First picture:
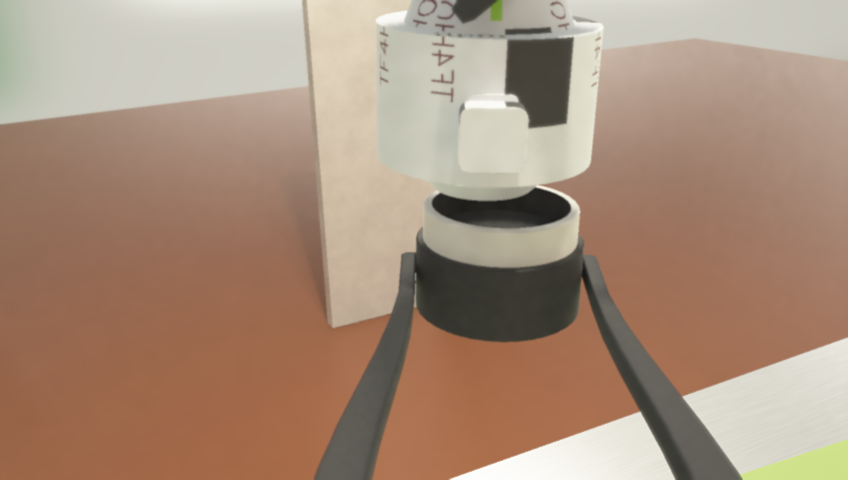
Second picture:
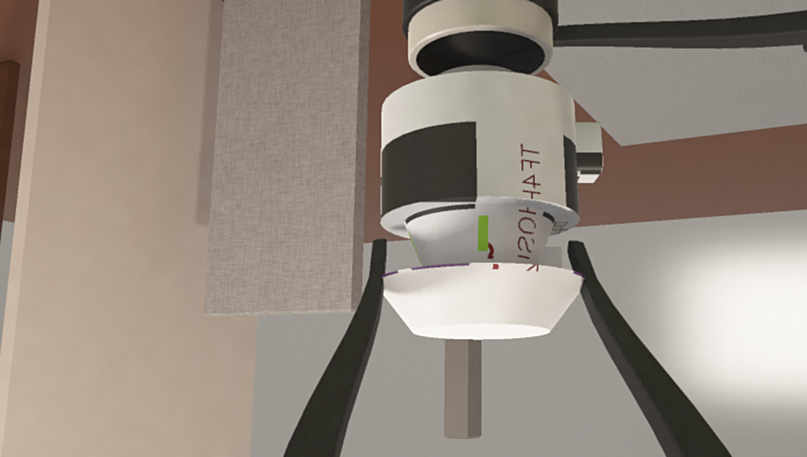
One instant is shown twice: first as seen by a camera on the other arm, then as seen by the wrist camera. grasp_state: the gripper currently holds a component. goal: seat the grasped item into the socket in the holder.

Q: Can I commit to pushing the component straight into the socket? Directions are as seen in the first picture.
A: No. Move the component 0.004 m to the right. Then slide it straight in.
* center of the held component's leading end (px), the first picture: (481, 183)
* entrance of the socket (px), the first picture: (501, 203)
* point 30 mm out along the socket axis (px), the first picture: (507, 63)
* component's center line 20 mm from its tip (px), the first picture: (485, 91)
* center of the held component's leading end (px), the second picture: (476, 84)
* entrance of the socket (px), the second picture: (480, 60)
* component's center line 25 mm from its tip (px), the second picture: (478, 185)
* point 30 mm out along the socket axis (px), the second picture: (481, 183)
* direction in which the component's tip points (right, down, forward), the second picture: [0.01, -0.97, 0.23]
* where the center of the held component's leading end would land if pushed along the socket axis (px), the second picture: (476, 67)
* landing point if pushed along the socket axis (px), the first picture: (480, 202)
